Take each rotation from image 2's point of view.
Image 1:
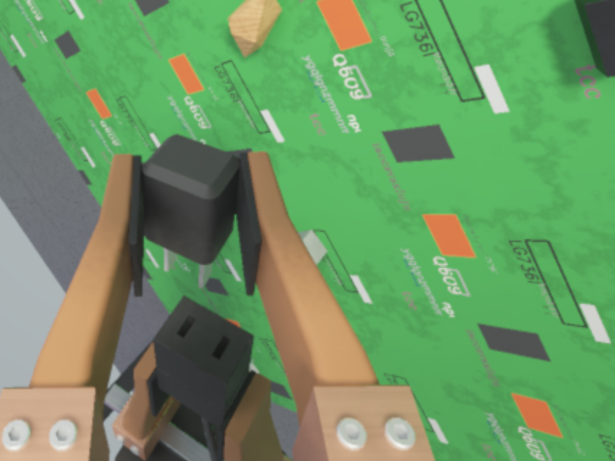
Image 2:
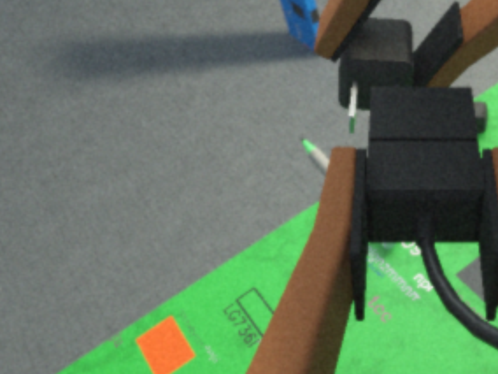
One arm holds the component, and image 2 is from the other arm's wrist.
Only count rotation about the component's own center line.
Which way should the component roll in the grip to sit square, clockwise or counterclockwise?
clockwise
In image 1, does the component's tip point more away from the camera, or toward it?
away
